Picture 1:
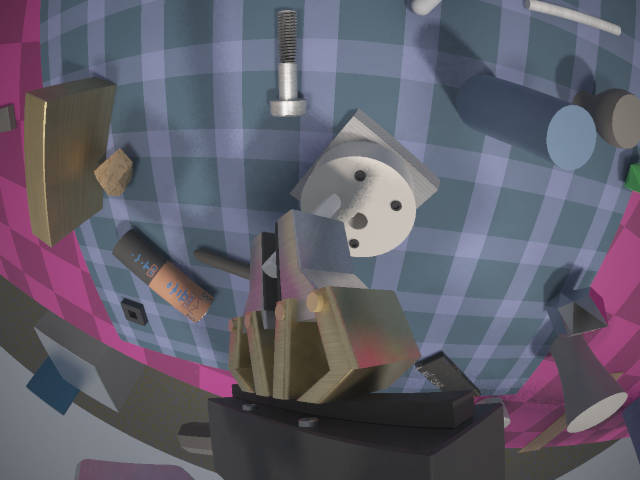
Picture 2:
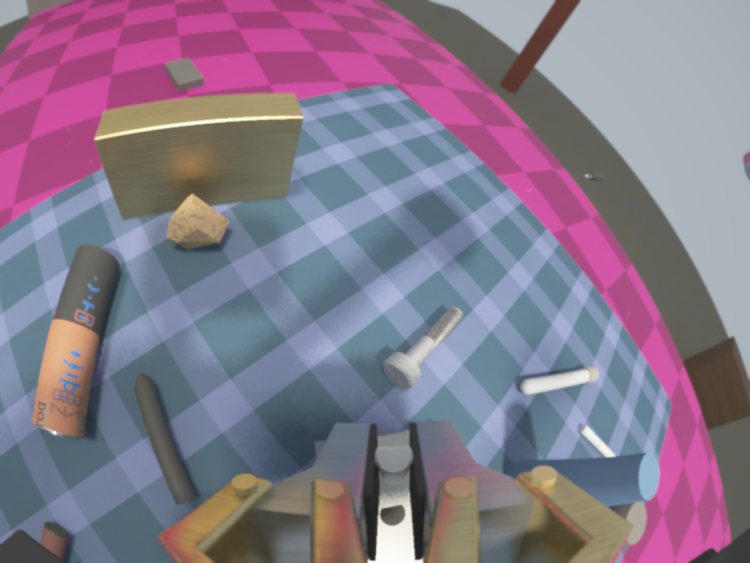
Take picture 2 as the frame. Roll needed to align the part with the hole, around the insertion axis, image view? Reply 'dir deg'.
ccw 9
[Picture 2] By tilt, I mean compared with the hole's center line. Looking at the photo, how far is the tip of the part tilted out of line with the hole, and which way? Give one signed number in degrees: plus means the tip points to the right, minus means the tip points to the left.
14°
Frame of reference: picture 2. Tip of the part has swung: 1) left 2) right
2
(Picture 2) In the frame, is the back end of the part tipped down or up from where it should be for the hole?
up
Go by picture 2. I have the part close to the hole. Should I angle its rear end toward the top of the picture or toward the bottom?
Bottom
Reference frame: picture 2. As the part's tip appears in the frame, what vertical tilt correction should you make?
Tip tilted up
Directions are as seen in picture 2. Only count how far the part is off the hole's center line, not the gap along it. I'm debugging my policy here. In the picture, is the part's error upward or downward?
Upward
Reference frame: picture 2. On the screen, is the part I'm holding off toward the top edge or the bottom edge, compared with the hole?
top
